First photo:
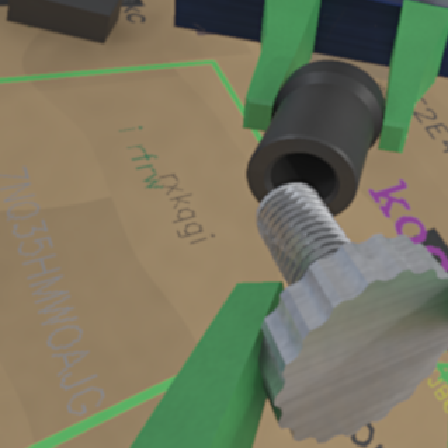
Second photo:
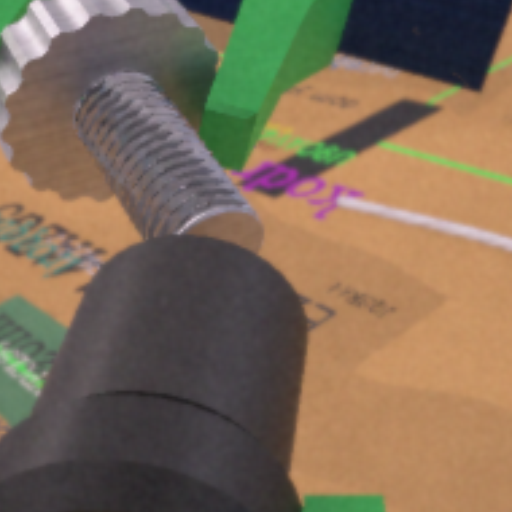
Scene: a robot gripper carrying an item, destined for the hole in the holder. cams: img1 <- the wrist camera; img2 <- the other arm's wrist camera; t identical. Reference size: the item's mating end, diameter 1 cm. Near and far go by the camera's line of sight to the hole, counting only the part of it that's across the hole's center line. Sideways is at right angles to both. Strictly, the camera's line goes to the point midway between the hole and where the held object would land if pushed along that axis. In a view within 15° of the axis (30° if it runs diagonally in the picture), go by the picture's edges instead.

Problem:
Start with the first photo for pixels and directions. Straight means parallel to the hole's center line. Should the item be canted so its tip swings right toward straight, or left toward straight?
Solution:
Right
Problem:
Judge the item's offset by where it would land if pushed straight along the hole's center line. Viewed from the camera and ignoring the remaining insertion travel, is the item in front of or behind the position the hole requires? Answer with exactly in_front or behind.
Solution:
in_front
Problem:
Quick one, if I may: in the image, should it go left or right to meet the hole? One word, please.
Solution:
right
